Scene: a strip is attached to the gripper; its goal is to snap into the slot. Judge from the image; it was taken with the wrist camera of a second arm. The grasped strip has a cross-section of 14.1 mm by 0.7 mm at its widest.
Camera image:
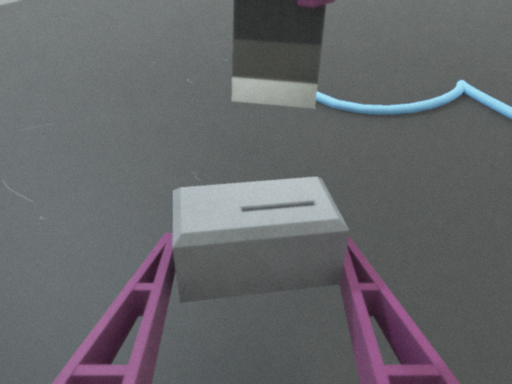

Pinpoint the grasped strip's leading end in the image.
(273,104)

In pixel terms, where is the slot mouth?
(278,206)

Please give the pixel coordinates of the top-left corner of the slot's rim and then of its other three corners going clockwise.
(241,207), (313,201), (315,204), (242,211)

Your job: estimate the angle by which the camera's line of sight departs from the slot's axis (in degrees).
55°

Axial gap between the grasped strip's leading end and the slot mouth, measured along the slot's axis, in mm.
21 mm

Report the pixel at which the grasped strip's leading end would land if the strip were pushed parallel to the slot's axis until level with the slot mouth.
(270,207)

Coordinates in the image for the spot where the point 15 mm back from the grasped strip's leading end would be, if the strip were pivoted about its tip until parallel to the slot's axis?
(275,9)

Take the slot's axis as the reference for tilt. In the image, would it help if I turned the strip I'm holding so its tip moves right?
Yes

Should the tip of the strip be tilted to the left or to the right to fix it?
The tip should be tilted to the right.

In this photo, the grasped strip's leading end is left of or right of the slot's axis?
Left

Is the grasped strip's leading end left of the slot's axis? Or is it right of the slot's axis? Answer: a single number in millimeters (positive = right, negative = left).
-2

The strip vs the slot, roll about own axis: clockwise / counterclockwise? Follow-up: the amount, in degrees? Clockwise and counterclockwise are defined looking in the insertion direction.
Clockwise, 19°

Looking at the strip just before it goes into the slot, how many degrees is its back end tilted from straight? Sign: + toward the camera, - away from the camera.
-7°

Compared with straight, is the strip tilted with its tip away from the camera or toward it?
It's tilted with its tip toward the camera.
